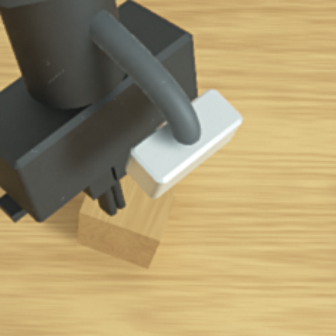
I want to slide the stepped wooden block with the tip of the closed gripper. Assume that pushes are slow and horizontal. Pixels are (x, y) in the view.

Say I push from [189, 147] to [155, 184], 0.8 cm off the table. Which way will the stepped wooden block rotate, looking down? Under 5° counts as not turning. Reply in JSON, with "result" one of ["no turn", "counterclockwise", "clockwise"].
{"result": "no turn"}
